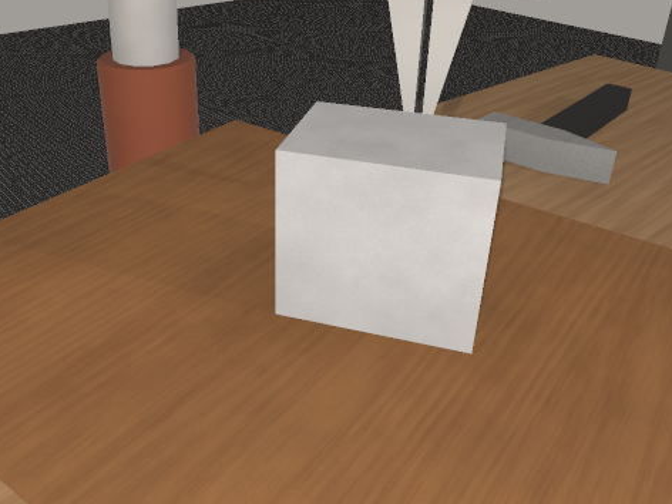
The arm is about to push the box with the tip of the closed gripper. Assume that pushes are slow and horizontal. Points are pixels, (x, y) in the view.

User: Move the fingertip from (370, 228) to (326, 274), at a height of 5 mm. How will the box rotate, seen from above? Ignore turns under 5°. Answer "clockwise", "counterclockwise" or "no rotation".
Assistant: counterclockwise
